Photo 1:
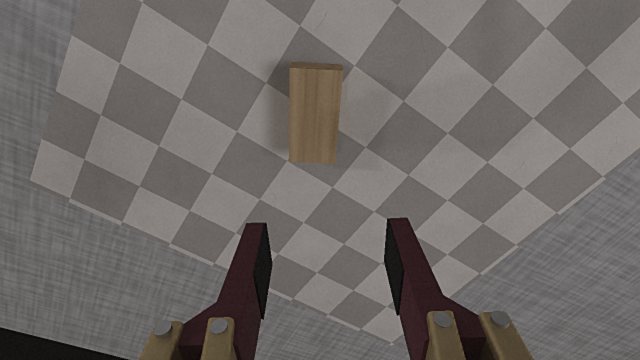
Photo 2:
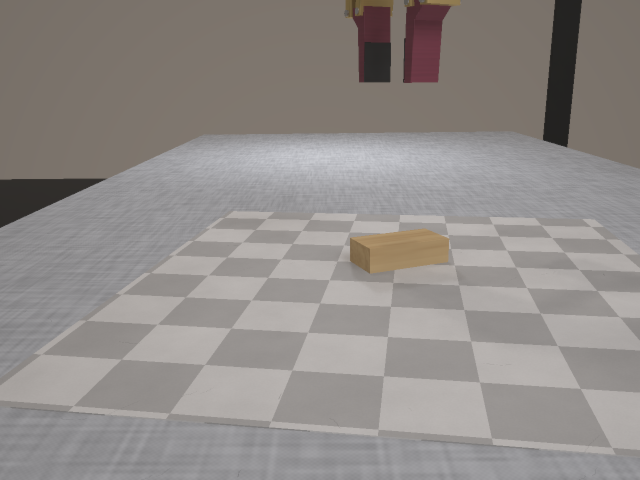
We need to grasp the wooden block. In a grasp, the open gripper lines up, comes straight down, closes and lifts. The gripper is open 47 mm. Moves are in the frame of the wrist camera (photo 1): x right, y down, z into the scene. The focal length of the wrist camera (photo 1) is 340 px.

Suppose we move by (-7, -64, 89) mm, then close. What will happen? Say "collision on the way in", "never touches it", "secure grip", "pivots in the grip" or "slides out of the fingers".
never touches it

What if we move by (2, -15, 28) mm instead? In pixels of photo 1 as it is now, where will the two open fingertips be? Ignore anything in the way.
(281, 203) and (377, 200)

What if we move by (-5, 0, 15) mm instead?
(262, 237) and (366, 234)

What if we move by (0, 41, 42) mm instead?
(281, 305) and (369, 302)

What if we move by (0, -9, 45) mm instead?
(282, 211) and (369, 208)

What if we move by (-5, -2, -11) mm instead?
(253, 243) and (378, 239)

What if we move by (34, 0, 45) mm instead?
(345, 228) and (433, 225)

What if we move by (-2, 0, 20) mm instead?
(271, 236) and (372, 232)
